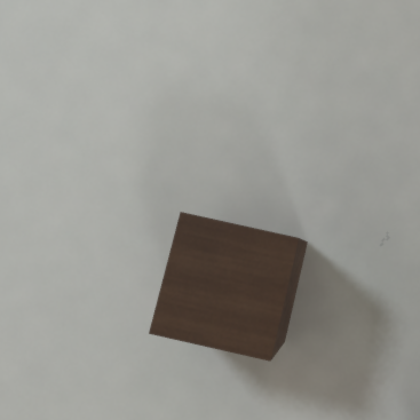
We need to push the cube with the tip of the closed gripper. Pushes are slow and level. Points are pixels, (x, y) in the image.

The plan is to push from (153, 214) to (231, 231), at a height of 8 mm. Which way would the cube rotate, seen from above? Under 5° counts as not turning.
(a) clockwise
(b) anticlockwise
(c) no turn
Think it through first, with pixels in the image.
In the image, it goes mostly right.
The center of mass is at (237, 282). Projected to the push's height, it's at (243, 281).
The push's line passes above the center of mass.
Pushing right, above the center of mass, turns it clockwise.
Answer: a
